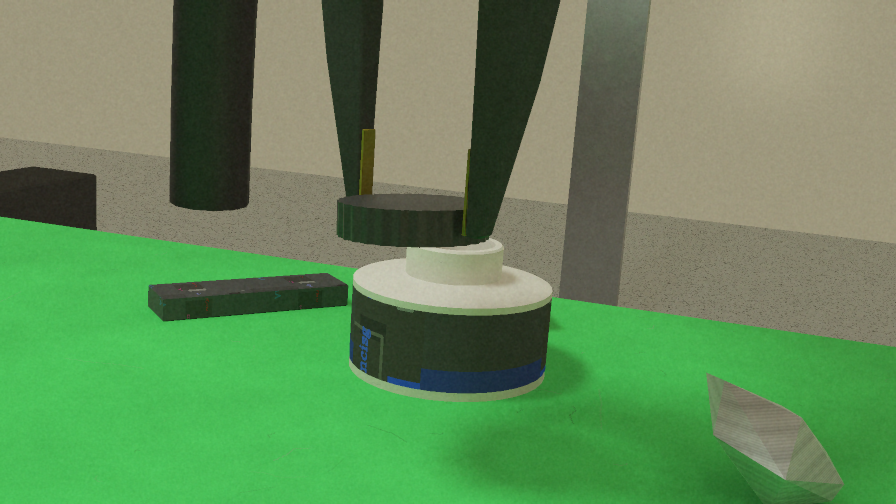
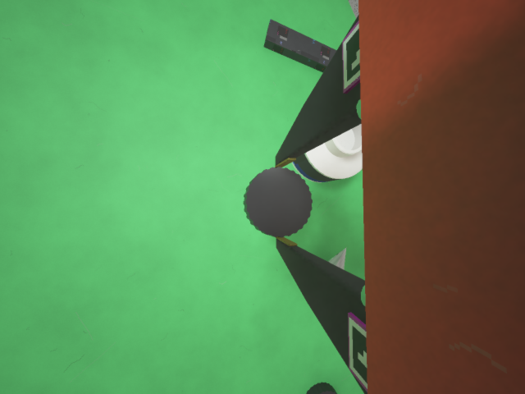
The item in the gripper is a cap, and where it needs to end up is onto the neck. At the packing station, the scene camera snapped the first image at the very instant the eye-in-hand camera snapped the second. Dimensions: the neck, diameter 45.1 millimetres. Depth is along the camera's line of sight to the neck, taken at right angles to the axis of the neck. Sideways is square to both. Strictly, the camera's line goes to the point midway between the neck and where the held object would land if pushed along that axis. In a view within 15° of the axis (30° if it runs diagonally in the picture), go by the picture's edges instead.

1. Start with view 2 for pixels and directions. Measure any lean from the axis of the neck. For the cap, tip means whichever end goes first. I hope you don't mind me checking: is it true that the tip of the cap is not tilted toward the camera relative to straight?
No
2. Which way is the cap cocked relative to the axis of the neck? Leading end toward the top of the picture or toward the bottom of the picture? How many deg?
Down, 3.5°
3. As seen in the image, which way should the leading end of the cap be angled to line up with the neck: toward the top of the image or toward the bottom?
top
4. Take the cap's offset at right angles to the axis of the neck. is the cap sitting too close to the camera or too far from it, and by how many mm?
too close to the camera, 113.8 mm
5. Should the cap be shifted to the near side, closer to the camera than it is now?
No
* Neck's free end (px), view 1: [455, 241]
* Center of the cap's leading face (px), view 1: [413, 235]
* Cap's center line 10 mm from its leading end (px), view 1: [413, 206]
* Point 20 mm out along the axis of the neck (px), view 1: [458, 199]
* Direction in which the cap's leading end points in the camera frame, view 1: [-0.03, 0.99, 0.16]
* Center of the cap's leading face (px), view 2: [275, 202]
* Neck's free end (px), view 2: [350, 133]
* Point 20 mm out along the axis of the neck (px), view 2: [364, 125]
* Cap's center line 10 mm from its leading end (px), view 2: [279, 201]
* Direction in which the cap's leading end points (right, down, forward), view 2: [-0.25, 0.10, 0.96]
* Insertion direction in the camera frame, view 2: [-0.25, 0.03, 0.97]
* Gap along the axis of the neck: 25.6 mm
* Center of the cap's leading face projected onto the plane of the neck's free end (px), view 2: [266, 202]
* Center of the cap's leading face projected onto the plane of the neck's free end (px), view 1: [408, 307]
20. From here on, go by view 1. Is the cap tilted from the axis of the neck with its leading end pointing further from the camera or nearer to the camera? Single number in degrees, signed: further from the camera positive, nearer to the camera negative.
-3.3
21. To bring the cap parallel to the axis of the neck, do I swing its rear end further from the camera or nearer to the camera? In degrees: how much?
Nearer, 3.3°
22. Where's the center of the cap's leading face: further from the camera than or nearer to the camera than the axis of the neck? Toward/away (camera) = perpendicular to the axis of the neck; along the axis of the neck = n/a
Nearer
